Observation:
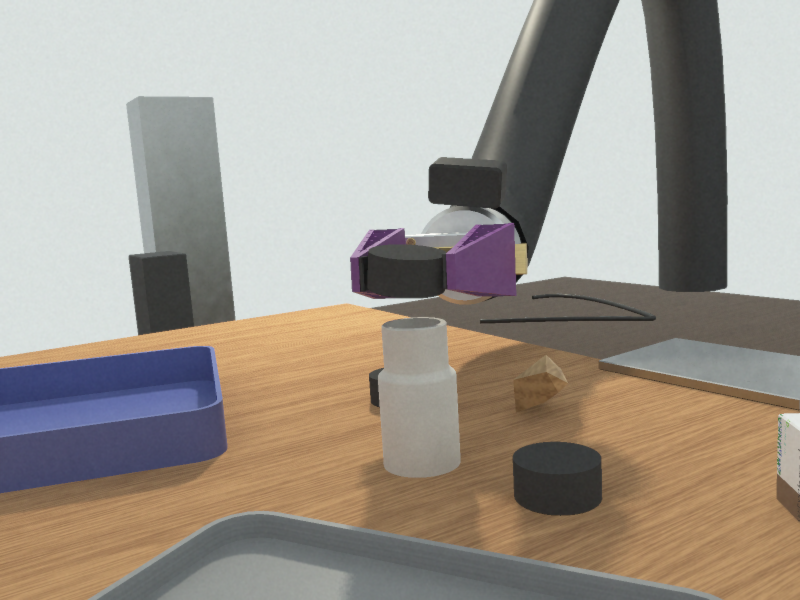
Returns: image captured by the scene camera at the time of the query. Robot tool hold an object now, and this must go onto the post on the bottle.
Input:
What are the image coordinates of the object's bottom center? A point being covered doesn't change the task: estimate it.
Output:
(406, 288)
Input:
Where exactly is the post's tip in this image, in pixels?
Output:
(413, 323)
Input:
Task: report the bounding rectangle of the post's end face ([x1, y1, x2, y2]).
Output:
[382, 317, 444, 329]
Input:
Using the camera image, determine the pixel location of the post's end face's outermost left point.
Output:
(382, 324)
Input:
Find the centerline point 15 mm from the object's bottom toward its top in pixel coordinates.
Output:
(407, 254)
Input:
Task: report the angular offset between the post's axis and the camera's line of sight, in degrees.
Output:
79°
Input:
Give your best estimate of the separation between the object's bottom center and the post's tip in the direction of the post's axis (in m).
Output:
0.0149 m
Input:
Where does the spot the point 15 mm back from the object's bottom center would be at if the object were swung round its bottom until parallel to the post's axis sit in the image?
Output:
(403, 253)
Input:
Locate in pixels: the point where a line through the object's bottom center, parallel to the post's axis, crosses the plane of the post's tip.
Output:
(408, 323)
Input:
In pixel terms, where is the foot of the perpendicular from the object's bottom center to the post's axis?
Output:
(411, 288)
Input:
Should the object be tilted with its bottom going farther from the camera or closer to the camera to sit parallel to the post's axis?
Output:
closer
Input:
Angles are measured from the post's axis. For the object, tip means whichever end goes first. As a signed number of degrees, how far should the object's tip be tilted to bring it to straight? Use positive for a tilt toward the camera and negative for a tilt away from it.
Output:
+6°
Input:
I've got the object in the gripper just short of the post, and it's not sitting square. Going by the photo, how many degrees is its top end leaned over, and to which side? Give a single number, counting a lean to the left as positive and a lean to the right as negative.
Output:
-6°
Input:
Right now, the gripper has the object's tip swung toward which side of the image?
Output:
Left
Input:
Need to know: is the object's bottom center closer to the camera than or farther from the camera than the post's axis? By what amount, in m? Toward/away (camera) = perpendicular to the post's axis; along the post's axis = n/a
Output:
Can't tell exactly from this view: probably between 0.0010 m closer and 0.0090 m farther. I'd look again from closer, or from another side.
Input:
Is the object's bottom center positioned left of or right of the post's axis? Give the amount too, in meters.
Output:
left, 0.0024 m
